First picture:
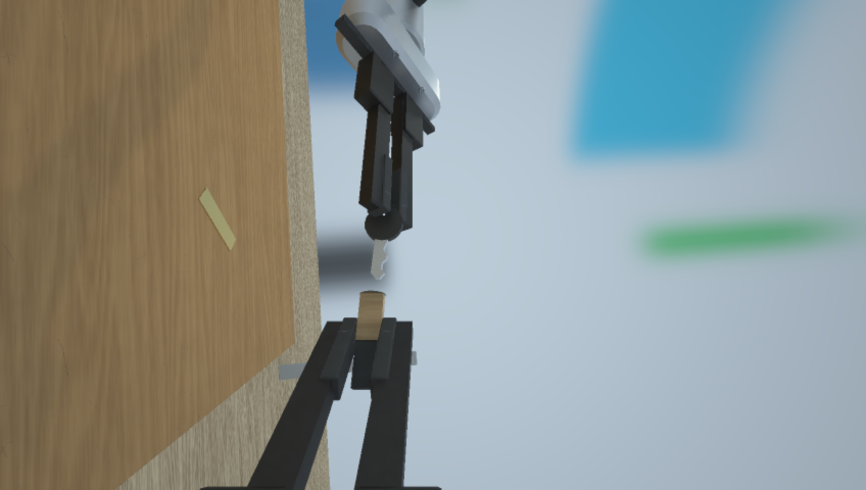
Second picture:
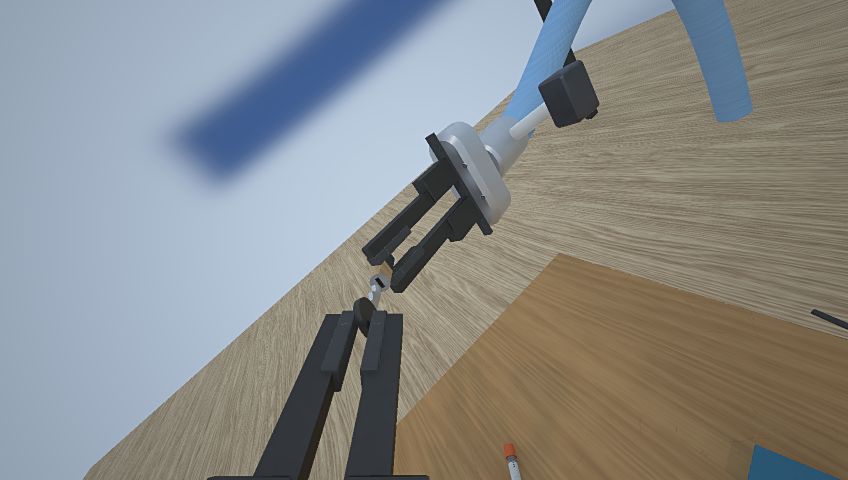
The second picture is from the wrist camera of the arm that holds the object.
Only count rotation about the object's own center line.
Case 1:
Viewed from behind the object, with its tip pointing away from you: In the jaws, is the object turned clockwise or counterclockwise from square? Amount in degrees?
28° counterclockwise
